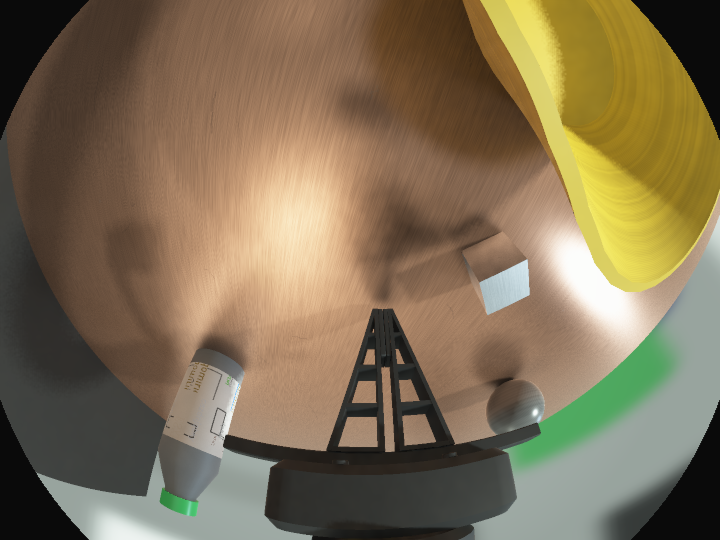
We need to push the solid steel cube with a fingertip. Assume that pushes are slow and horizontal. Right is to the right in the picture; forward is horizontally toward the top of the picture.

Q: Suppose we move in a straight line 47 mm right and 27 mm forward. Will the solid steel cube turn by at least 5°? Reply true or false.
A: false

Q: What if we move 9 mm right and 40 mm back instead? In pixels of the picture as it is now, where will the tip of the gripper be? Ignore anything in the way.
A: (392, 356)
